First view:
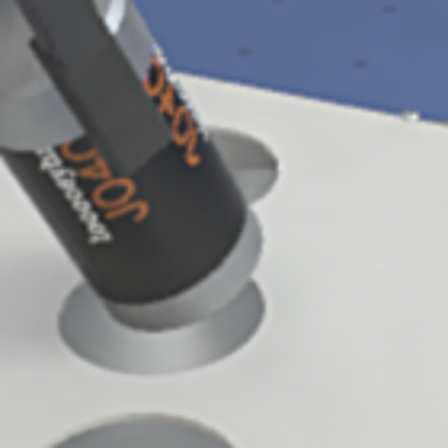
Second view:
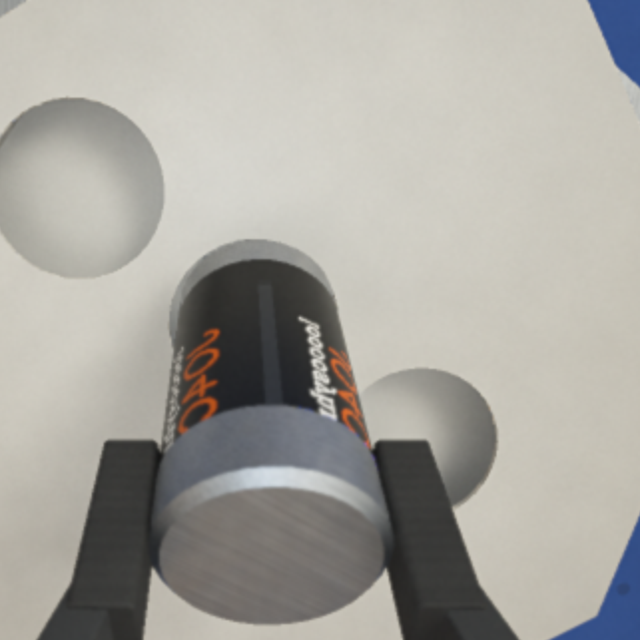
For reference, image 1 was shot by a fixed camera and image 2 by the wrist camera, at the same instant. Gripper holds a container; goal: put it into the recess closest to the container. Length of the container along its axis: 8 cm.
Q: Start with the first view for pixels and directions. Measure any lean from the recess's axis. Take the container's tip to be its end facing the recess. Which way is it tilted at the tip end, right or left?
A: right

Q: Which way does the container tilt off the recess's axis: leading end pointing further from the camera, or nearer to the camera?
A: further

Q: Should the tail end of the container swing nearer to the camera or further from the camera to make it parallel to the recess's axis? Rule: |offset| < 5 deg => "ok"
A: further

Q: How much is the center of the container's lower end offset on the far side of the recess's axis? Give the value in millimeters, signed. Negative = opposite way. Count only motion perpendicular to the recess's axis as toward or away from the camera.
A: 3.4

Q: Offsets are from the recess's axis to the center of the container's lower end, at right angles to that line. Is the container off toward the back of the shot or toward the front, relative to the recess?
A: Toward the back

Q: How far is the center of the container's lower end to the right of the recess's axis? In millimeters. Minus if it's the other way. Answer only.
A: 6.5

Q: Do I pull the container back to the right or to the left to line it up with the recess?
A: left
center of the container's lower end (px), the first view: (185, 268)
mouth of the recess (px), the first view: (161, 311)
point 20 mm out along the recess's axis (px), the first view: (154, 241)
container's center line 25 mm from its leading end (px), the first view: (140, 198)
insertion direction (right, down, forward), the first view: [0.02, 0.84, 0.55]
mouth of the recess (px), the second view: (253, 324)
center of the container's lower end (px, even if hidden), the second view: (256, 305)
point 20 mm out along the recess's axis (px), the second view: (258, 340)
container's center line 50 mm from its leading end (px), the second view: (263, 435)
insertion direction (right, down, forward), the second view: [-0.02, -0.20, 0.98]
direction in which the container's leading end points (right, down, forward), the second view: [0.01, -0.56, 0.83]
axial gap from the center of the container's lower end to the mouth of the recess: 9.6 mm
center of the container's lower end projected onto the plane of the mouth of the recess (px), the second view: (254, 299)
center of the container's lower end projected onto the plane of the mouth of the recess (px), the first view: (188, 301)

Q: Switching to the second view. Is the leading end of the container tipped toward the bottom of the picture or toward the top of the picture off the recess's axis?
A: up

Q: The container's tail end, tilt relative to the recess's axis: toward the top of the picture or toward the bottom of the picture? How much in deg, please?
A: down, 23 deg
